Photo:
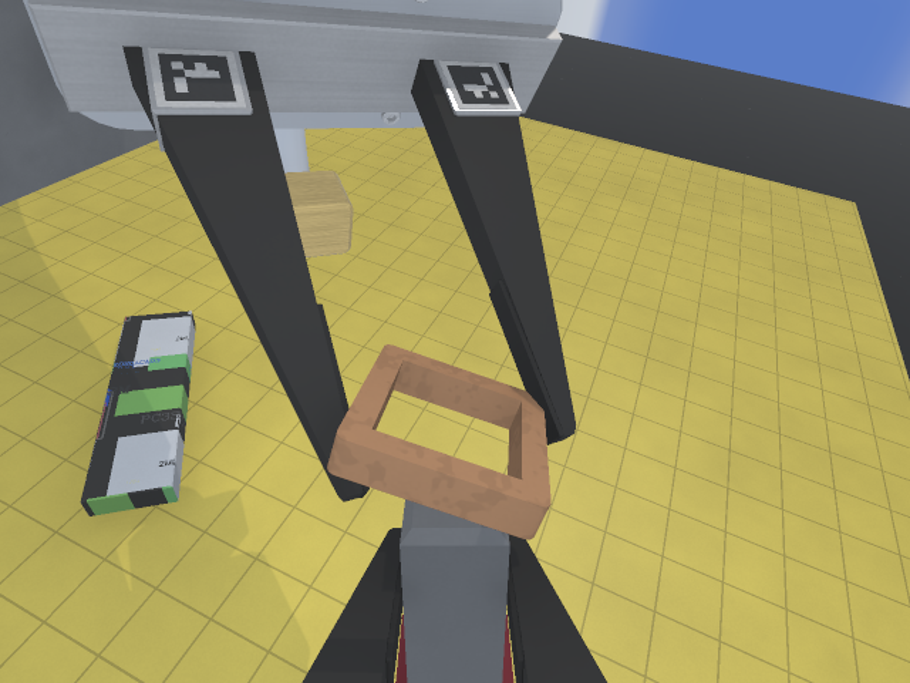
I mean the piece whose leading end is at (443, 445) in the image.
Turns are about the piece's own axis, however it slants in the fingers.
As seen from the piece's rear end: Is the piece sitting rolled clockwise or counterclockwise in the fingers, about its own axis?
Clockwise

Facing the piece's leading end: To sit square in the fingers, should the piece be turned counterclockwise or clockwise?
Clockwise
